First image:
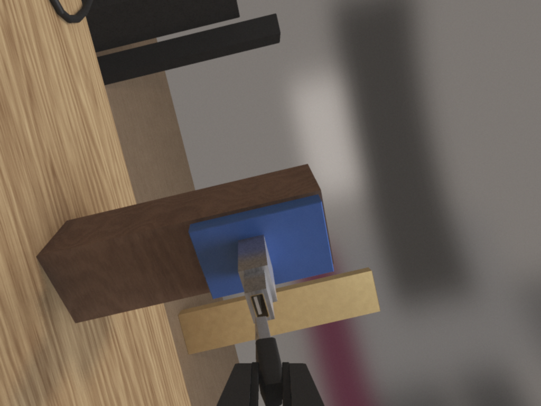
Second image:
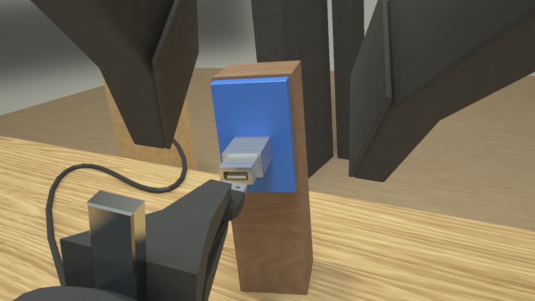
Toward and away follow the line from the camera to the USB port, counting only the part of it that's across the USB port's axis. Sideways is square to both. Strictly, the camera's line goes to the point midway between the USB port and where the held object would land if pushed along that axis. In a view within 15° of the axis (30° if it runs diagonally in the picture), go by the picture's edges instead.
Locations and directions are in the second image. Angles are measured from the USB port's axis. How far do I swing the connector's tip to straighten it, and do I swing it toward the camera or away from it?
5°, toward the camera
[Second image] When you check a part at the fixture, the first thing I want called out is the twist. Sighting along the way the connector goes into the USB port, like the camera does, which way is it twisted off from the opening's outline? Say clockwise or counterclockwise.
clockwise
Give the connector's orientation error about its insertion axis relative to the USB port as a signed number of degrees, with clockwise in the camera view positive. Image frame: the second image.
12°
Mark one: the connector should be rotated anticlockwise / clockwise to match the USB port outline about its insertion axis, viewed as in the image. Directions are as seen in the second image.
anticlockwise
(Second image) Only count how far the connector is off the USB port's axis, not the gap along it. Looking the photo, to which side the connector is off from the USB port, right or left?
Right
